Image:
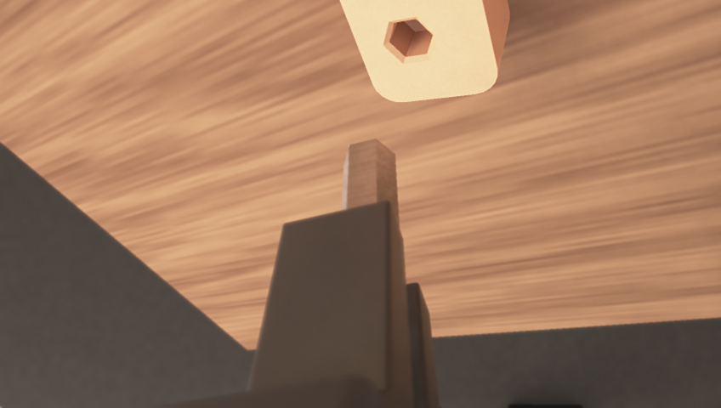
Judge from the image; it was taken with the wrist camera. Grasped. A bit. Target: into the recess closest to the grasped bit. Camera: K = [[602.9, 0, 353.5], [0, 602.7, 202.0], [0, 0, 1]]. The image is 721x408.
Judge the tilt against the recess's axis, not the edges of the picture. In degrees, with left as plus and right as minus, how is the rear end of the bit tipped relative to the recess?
-12.0°

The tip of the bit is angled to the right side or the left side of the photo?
It is angled to the left side.

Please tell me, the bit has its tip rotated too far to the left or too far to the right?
Too far to the left.

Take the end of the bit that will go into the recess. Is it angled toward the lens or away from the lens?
Away from the lens

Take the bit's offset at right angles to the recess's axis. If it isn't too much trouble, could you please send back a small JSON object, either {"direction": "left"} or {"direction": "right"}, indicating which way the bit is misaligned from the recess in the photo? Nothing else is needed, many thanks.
{"direction": "right"}

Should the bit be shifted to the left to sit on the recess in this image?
Yes

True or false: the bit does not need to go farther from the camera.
False
